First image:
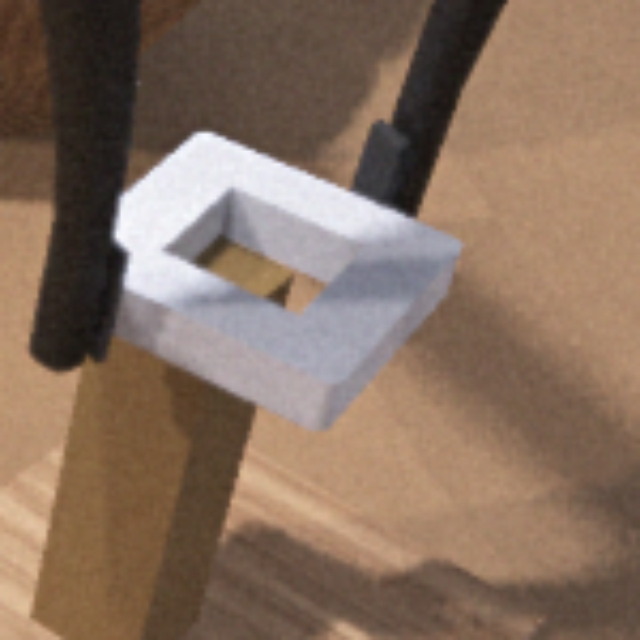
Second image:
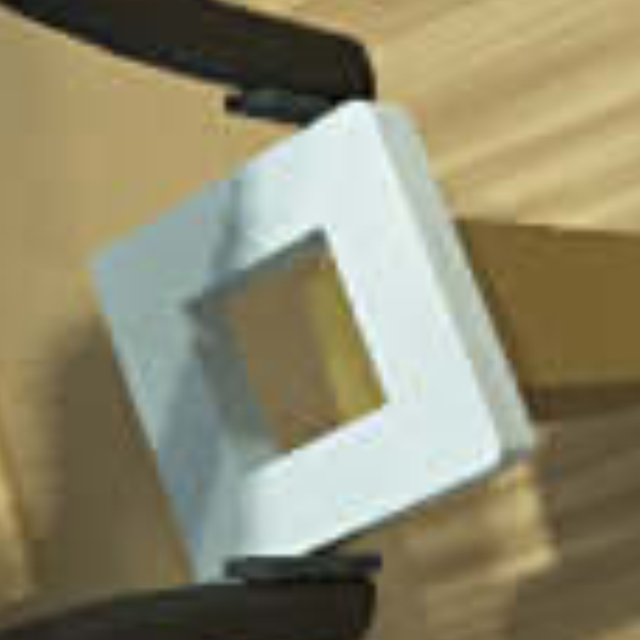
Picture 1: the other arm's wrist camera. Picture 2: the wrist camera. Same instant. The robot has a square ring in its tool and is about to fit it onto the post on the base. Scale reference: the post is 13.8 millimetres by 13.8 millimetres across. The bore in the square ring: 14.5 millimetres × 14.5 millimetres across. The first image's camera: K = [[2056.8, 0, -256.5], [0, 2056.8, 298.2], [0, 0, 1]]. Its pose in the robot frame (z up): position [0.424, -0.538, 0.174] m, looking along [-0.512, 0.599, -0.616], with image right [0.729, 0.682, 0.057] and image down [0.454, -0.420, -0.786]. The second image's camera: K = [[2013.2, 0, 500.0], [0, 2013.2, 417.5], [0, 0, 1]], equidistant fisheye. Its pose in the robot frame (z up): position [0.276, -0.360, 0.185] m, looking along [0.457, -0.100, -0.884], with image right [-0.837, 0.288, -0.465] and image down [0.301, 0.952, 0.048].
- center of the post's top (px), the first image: x=198, y=270
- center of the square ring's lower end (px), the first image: x=250, y=297
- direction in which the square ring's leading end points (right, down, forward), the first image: [-0.06, 0.79, 0.62]
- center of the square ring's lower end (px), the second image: x=324, y=351
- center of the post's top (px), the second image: x=396, y=332
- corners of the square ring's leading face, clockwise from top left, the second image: x=131, y=260, x=406, y=101, x=544, y=454, x=248, y=588
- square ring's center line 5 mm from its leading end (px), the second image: x=288, y=352
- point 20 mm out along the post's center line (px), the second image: x=246, y=336
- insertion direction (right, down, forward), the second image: [0.47, -0.05, 0.88]
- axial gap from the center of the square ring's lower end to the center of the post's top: 1 mm
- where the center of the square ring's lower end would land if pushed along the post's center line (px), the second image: x=328, y=351
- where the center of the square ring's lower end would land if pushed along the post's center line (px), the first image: x=249, y=302

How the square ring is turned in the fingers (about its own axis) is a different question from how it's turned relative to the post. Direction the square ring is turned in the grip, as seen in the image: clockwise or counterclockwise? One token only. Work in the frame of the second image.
counterclockwise

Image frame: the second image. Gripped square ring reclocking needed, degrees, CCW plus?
-21.8°

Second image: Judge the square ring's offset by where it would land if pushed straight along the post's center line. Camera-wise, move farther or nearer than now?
Nearer

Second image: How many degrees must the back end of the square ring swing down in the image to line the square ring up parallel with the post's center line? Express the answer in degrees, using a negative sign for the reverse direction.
0.0

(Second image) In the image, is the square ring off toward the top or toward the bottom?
Bottom

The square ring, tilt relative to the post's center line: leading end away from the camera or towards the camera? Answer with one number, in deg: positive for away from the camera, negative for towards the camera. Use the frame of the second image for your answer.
0.0
